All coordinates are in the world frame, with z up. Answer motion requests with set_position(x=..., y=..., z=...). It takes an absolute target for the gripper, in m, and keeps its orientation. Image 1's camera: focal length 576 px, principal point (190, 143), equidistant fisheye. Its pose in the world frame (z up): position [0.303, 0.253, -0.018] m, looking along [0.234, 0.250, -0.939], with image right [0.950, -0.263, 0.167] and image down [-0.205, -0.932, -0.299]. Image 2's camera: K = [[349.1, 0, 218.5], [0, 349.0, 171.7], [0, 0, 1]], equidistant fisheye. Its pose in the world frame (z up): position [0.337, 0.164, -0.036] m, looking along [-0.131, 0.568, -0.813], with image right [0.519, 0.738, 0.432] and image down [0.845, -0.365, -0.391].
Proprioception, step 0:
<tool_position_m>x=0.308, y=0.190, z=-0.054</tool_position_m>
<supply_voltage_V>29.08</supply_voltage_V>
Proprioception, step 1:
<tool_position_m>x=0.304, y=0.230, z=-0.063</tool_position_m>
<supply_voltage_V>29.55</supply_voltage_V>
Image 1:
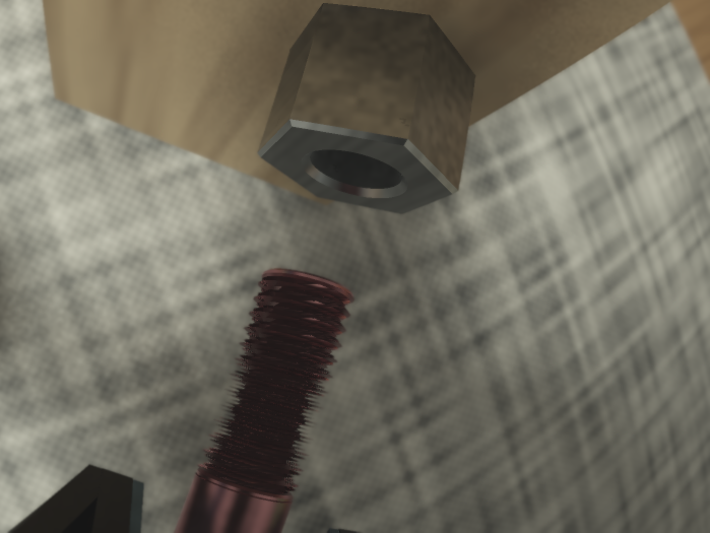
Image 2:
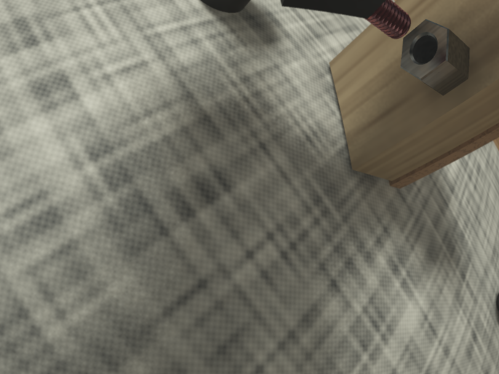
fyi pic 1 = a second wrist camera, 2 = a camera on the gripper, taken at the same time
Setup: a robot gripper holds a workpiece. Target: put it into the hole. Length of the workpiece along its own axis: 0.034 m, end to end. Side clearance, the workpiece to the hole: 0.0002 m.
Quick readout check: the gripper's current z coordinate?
-0.063 m
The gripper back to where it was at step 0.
set_position(x=0.308, y=0.190, z=-0.054)
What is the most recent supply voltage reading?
29.55 V
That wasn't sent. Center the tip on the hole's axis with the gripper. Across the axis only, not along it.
set_position(x=0.305, y=0.229, z=-0.064)
